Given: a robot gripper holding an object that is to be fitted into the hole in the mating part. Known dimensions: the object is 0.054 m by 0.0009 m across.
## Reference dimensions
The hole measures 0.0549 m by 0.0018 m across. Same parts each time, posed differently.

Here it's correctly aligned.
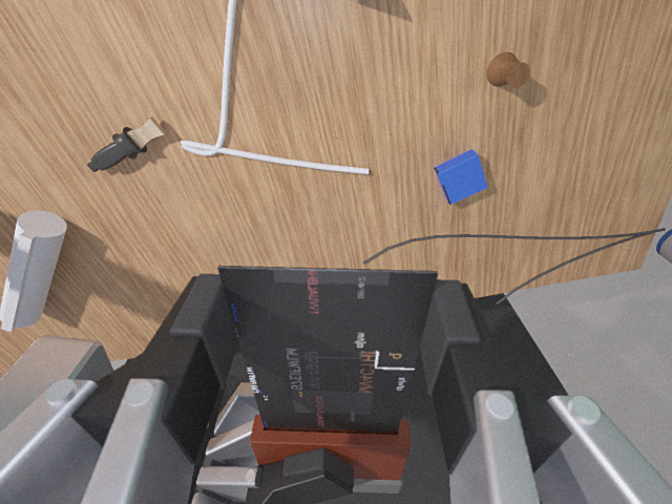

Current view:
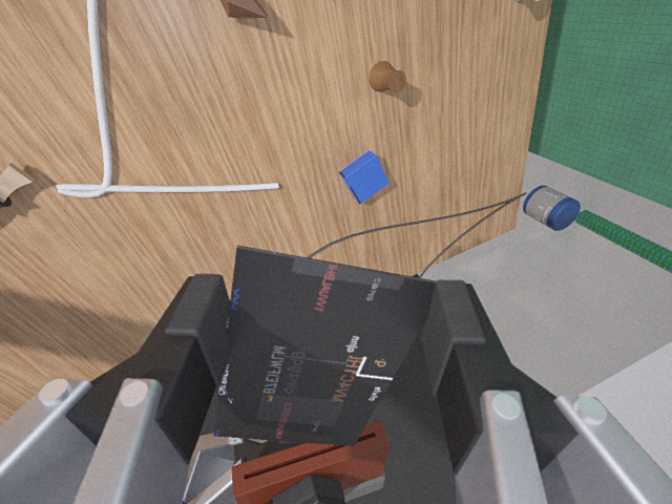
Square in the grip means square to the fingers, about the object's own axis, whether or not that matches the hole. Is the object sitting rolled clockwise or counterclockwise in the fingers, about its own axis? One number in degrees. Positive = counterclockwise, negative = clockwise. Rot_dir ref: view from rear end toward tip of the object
5

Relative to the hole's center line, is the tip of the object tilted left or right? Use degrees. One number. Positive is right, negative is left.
-16

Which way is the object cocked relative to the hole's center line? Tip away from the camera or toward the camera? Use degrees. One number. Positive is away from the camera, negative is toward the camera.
-1

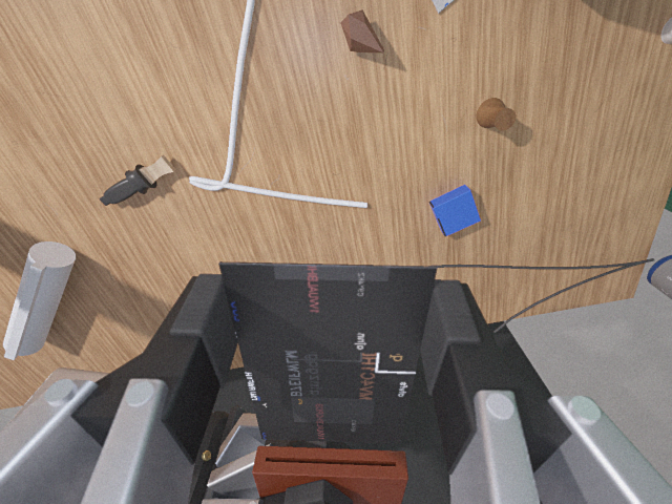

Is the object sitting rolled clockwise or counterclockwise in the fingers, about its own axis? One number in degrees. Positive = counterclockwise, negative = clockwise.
0

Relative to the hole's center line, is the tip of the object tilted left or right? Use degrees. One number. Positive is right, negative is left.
0

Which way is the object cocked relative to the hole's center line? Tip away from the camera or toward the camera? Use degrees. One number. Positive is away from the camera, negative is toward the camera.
0
